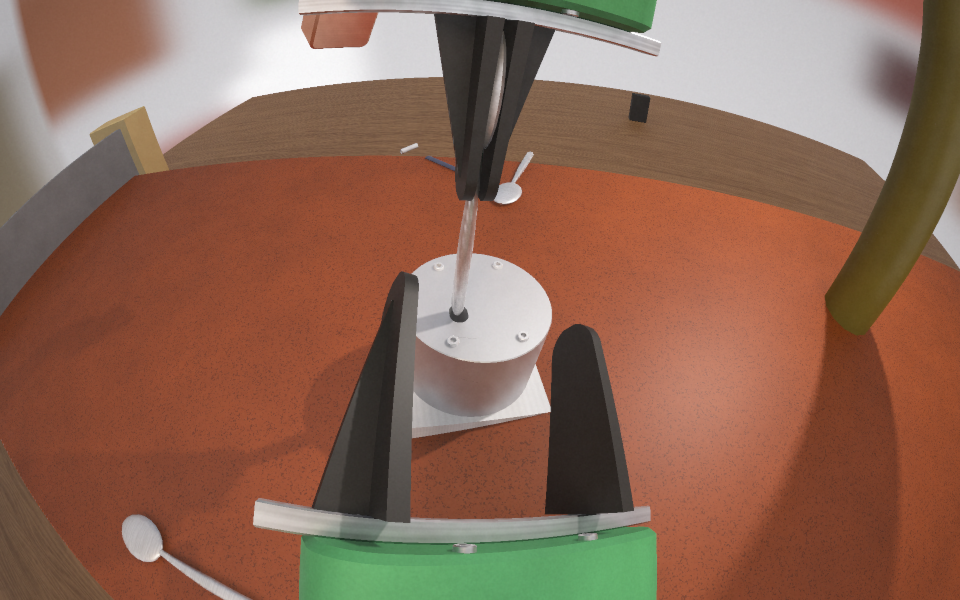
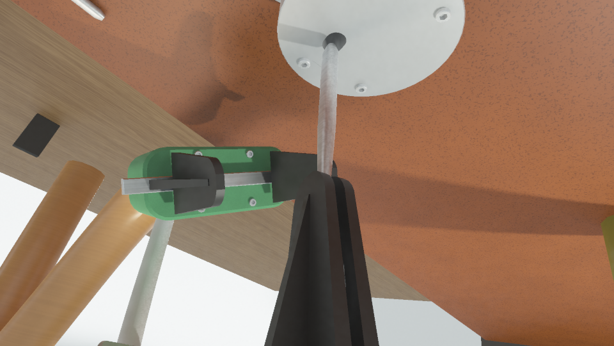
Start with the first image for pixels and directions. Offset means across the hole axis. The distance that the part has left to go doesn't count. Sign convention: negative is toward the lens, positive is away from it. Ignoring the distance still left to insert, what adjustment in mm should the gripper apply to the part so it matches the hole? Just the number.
1
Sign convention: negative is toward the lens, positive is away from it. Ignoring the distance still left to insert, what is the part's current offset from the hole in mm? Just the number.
-1
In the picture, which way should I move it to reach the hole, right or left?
right
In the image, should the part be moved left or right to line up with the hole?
Right
